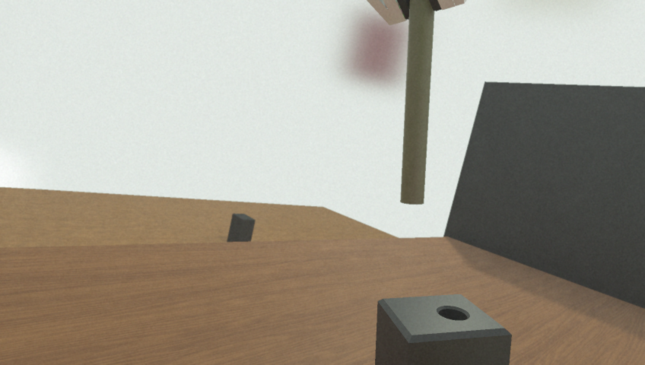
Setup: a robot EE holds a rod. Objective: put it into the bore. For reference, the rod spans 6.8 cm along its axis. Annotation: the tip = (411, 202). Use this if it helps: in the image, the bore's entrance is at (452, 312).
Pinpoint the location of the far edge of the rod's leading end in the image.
(412, 200)

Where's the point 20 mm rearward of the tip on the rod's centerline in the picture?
(417, 101)

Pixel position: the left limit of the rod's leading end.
(400, 201)

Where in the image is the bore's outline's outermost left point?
(438, 310)

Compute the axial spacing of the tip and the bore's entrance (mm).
24.1

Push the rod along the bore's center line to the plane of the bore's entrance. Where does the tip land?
(406, 316)

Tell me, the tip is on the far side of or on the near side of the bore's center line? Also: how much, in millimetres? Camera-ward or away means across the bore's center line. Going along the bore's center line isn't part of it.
5.3 mm to the near side

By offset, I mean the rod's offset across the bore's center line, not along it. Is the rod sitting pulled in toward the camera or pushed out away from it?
Pulled in toward the camera, 5.3 mm.

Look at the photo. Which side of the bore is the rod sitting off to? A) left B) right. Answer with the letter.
A

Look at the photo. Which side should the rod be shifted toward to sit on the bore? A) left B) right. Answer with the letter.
B

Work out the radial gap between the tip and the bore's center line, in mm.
10.8
